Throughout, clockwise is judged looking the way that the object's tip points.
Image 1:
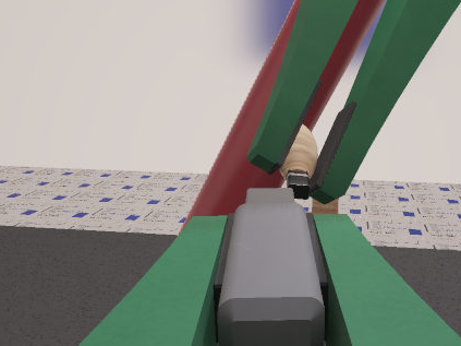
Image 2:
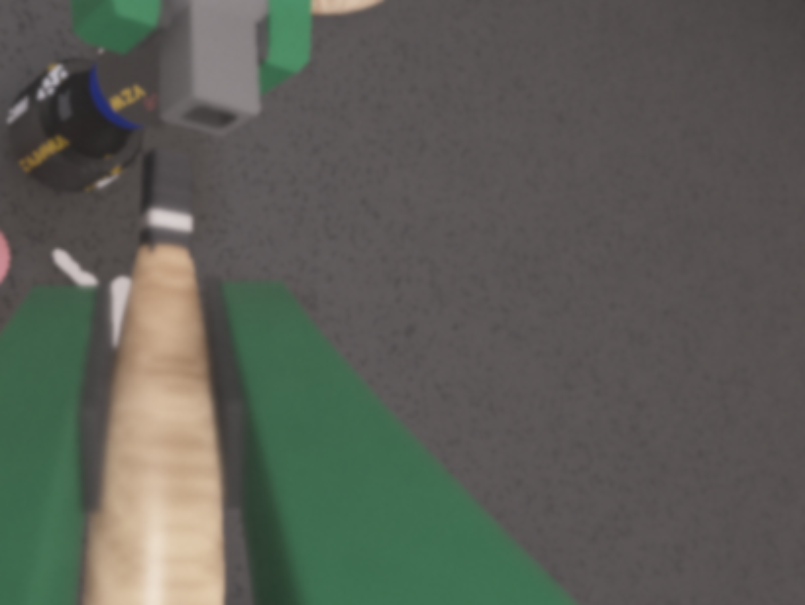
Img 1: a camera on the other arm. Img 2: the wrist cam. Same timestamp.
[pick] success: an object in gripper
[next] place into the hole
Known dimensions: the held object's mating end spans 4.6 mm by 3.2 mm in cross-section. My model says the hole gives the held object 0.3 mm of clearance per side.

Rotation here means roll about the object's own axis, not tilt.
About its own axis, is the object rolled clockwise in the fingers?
Yes
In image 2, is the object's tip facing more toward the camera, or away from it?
Away
